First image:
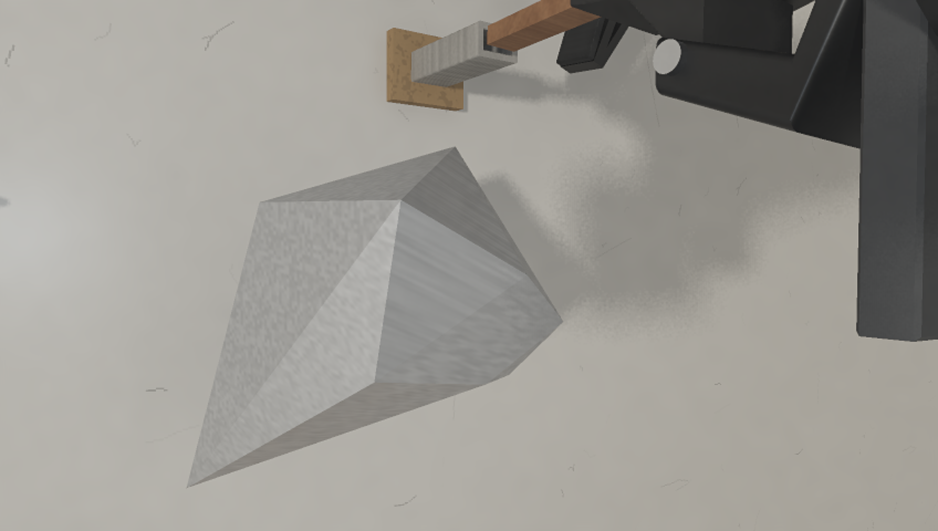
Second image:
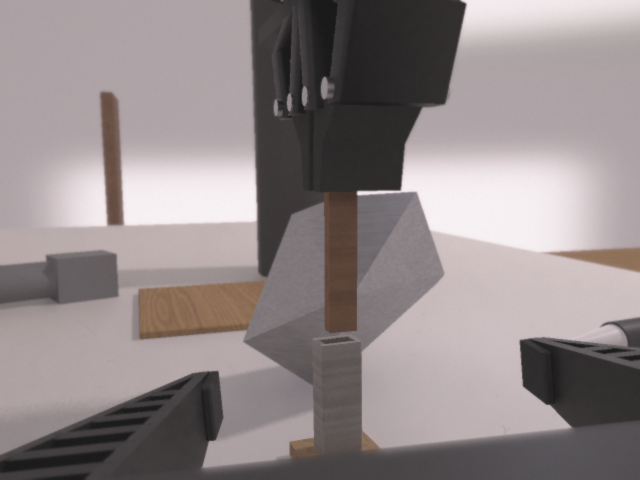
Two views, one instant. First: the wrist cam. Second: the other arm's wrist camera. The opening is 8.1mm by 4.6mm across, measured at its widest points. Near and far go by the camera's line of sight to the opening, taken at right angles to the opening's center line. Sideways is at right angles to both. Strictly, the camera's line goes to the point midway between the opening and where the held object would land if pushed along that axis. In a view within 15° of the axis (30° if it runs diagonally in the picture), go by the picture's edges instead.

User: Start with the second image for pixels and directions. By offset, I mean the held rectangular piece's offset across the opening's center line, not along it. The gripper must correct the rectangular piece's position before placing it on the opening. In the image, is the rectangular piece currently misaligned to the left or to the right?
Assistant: To the right
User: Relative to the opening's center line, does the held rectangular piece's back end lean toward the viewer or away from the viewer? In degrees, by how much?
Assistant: Toward, 1°
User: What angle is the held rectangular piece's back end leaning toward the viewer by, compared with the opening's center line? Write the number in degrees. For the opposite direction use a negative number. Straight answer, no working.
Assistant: 1
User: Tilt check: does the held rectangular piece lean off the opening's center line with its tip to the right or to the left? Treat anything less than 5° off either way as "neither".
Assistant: neither
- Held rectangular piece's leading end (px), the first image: (501, 38)
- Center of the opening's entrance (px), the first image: (498, 42)
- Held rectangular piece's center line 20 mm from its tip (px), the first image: (563, 11)
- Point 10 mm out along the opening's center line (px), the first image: (526, 31)
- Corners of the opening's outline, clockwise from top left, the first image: (484, 28), (512, 35), (512, 55), (484, 49)
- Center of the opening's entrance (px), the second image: (336, 339)
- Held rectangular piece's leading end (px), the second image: (340, 329)
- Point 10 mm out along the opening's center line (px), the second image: (336, 302)
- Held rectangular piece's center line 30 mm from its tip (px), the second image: (340, 216)
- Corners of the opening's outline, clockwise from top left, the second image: (319, 339), (347, 336), (354, 340), (325, 343)
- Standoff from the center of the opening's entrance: 2.6 mm
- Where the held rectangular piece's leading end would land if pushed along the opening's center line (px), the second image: (340, 339)
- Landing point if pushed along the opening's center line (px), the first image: (494, 41)
